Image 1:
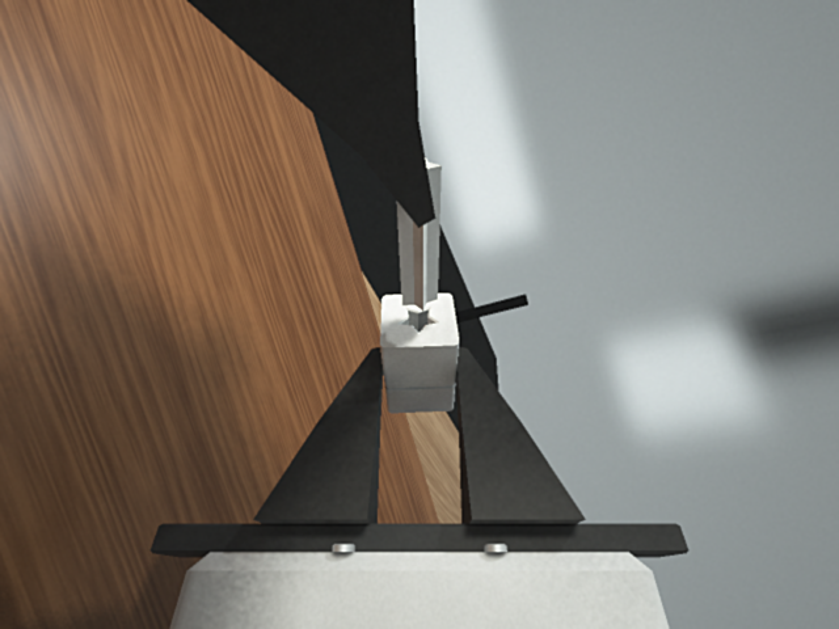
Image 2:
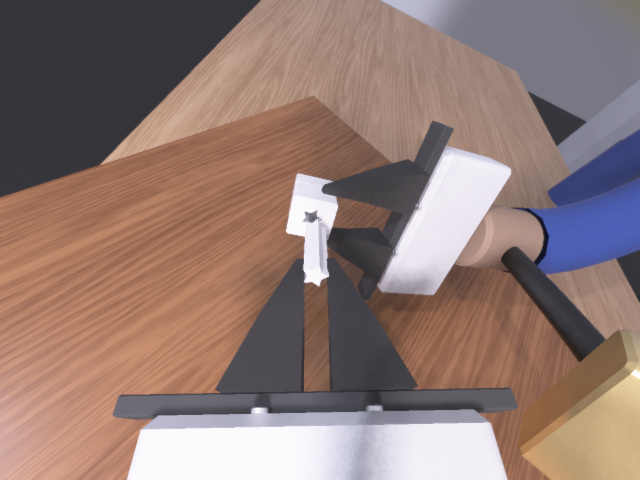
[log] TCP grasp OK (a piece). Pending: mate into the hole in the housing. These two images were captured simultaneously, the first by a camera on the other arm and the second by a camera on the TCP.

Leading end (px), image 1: [418, 299]
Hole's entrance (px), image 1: [418, 318]
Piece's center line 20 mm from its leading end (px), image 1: [417, 239]
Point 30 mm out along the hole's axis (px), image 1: [417, 234]
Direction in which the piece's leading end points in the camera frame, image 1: [0.01, 0.74, 0.67]
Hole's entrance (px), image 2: [311, 219]
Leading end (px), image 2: [314, 228]
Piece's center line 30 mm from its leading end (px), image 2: [314, 262]
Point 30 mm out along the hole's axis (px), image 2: [311, 249]
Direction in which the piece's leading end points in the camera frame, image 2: [-0.02, -0.53, 0.85]
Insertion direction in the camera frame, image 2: [-0.02, -0.53, 0.85]
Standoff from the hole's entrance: 9.3 mm
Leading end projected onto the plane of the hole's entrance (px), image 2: [314, 219]
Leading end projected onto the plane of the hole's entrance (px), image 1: [418, 322]
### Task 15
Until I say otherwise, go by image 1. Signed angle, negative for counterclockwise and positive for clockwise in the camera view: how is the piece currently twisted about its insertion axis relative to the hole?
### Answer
-13°
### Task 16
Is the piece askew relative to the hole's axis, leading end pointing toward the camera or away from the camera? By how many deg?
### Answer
0°
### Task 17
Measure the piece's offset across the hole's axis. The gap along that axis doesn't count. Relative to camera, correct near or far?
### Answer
Far
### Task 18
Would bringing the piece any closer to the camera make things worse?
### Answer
Yes
